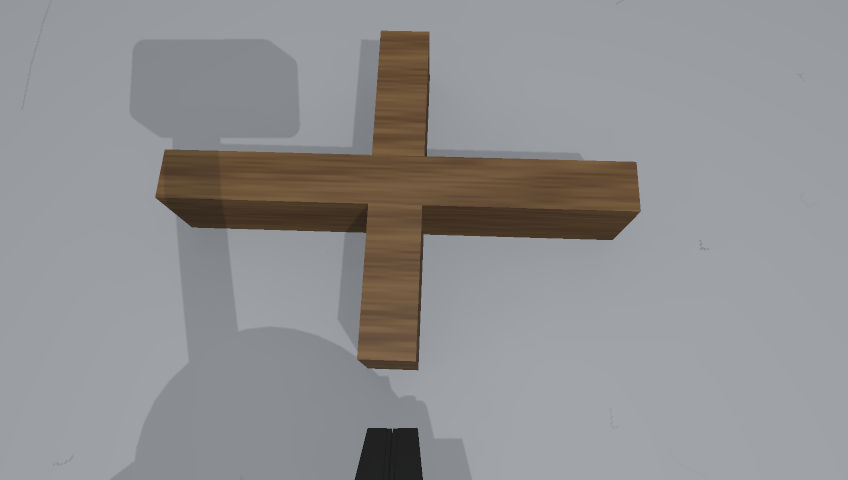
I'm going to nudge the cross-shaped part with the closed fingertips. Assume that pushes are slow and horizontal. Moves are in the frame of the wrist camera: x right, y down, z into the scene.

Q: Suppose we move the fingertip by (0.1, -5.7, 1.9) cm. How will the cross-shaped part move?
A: It slides along with almost no turn.
